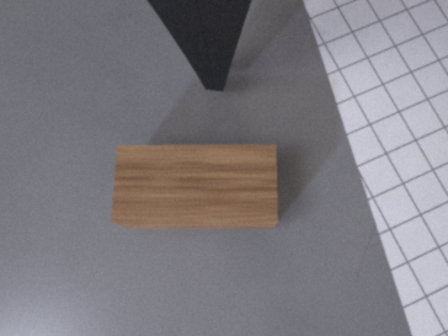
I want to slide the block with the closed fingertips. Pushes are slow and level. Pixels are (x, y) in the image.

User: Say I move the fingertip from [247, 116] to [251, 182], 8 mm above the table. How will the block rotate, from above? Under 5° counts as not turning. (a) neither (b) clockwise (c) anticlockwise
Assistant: b

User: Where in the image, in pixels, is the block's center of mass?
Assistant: [199, 188]

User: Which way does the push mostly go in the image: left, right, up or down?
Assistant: down
